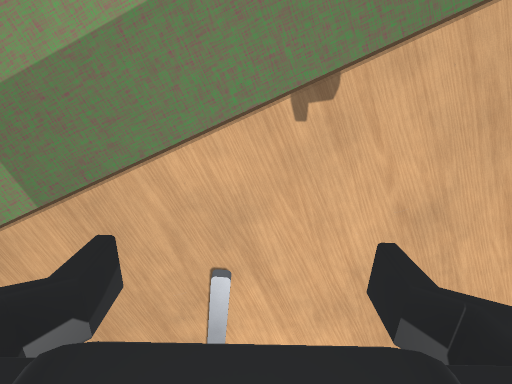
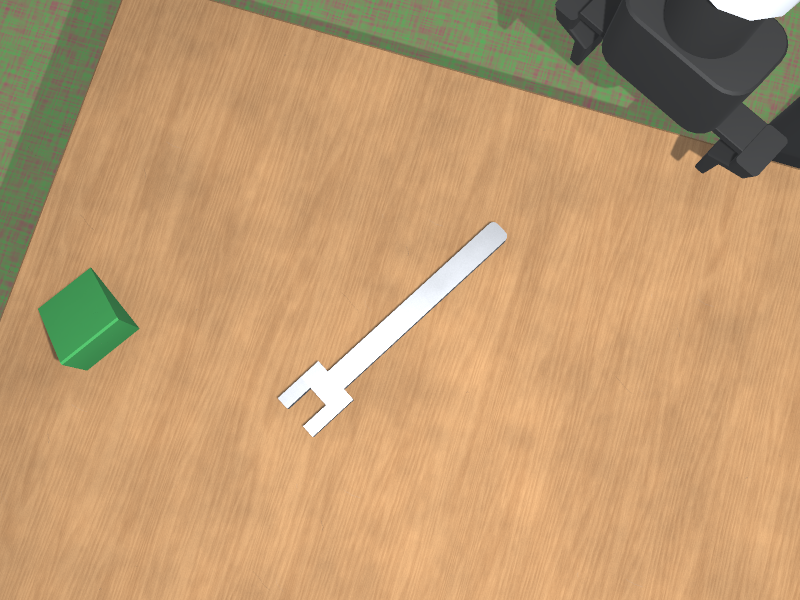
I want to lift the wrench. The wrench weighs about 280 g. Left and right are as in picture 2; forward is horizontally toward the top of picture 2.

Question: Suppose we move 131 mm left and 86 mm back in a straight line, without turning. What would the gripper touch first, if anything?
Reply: Nothing
